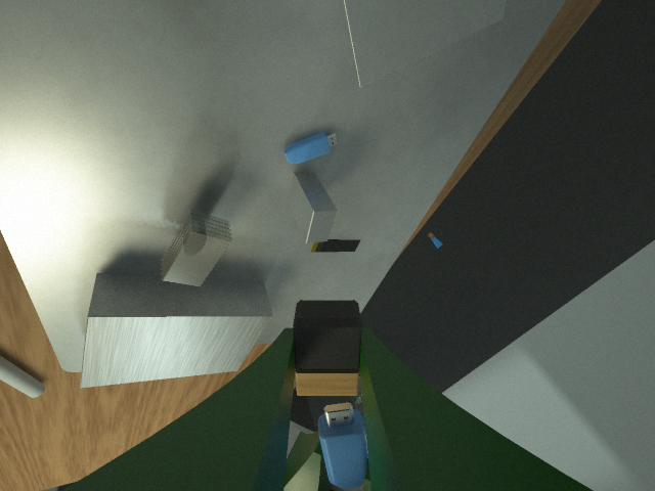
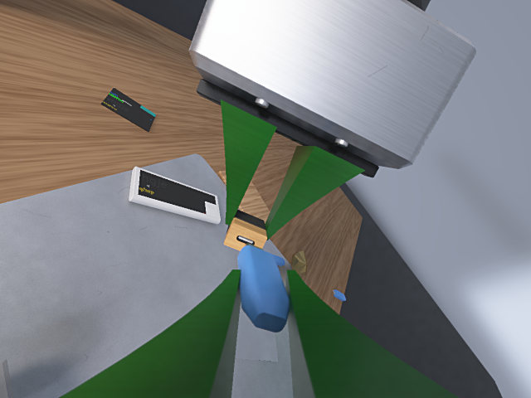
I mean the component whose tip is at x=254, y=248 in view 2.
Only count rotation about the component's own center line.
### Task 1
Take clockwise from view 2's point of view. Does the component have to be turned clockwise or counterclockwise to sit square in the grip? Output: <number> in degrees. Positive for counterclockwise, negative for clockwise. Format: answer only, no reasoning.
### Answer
27
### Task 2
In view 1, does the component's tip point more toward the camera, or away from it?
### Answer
toward
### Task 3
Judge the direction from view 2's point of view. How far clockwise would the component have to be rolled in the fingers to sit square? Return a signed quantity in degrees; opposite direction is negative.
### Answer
-27
